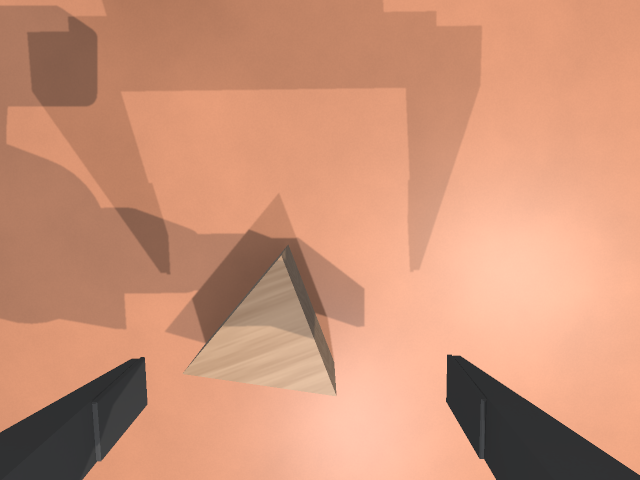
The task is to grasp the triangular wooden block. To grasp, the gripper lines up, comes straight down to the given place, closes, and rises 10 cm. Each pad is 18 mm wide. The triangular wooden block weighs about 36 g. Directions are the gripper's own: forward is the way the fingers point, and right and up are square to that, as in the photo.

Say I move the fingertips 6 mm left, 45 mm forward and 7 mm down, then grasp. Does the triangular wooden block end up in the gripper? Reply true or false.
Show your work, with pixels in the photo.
Open fingertips: (173, 352) and (405, 350)
Their height above the table: 12 mm
Way in: clear.
The fingers overlap it by 24 mm from their tips.
Width at the pads: 62 mm
Once gripped, the pads press on it head-on.
Weight: about 36 g
Center of mass: (271, 328), 14 mm horizontally from the middle of where it's gripped
The pads can hold that.
Answer: true

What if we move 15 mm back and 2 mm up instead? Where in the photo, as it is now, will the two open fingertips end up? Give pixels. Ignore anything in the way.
(127, 394) and (460, 391)

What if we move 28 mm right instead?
(226, 379) and (526, 376)

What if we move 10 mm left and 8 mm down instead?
(119, 403) and (417, 400)

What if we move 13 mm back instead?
(130, 398) and (457, 395)

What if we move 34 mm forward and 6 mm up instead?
(176, 334) and (424, 332)

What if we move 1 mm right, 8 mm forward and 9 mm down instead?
(159, 394) and (441, 391)

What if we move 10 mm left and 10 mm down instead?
(119, 406) and (416, 404)

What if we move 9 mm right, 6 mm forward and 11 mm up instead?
(176, 343) and (467, 340)
